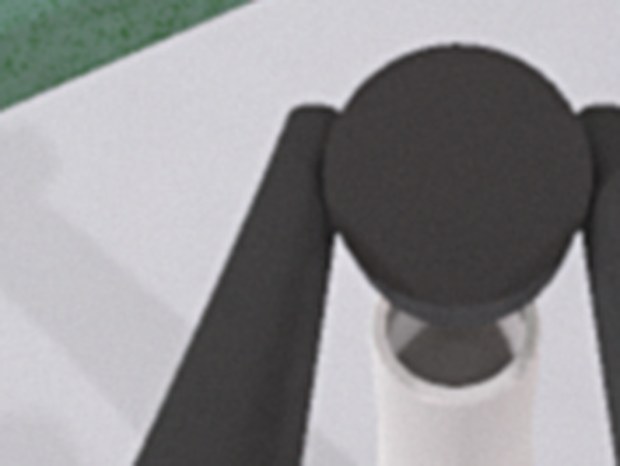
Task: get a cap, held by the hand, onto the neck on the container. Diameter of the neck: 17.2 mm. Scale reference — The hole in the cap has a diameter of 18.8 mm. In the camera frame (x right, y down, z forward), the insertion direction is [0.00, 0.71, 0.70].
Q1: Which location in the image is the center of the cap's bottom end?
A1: (459, 209)

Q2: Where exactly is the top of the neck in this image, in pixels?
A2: (455, 322)

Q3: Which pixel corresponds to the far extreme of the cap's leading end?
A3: (458, 98)

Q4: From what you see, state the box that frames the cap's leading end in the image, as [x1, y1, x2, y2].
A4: [344, 98, 575, 328]

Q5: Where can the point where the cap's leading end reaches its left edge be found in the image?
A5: (344, 209)

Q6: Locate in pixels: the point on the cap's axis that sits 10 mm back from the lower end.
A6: (458, 186)

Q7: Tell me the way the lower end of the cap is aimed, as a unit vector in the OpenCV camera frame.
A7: [0.01, 0.36, 0.93]

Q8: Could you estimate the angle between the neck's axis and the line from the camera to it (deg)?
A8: 30.5

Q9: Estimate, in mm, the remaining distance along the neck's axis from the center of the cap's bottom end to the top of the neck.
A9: 15 mm

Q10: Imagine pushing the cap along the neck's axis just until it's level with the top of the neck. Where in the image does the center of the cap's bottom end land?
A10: (459, 294)

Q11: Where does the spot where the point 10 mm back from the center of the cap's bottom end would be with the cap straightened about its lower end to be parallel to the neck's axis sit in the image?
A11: (459, 140)

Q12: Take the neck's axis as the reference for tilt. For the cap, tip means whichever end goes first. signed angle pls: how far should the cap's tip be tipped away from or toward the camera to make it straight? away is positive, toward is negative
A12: -24.8°

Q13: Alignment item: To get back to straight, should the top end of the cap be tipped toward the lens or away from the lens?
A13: The top end should be tipped 24.8° away from the lens.

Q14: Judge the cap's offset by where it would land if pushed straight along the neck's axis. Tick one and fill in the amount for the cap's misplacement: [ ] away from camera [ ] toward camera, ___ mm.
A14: Away from camera, 3 mm

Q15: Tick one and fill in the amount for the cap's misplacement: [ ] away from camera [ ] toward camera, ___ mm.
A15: Away from camera, 3 mm

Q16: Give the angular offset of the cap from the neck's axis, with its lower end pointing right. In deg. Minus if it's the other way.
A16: 0.8
